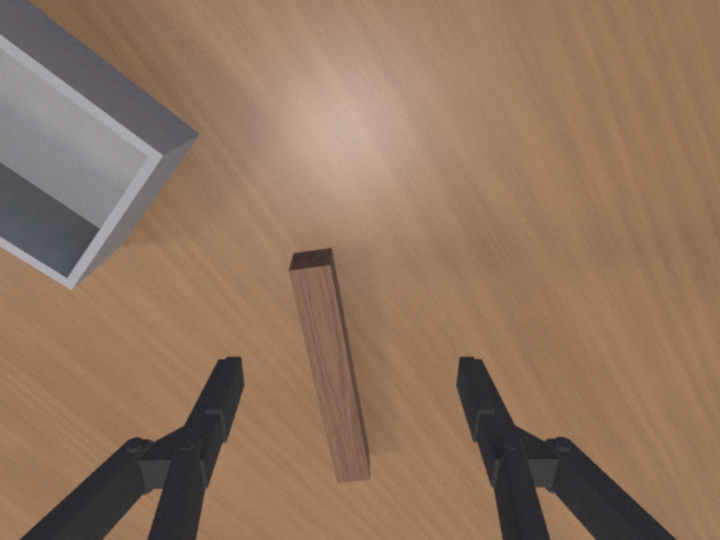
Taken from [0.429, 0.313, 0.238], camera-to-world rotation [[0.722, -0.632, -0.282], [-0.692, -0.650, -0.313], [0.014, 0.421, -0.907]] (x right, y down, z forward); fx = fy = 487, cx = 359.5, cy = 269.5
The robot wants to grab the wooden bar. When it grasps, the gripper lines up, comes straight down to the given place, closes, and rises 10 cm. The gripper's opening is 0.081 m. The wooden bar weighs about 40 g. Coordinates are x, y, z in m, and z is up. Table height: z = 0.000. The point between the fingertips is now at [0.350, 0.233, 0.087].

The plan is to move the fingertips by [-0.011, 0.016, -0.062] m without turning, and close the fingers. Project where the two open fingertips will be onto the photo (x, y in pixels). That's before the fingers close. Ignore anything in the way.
[229, 286] and [395, 287]

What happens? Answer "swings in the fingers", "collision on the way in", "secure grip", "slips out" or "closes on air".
closes on air
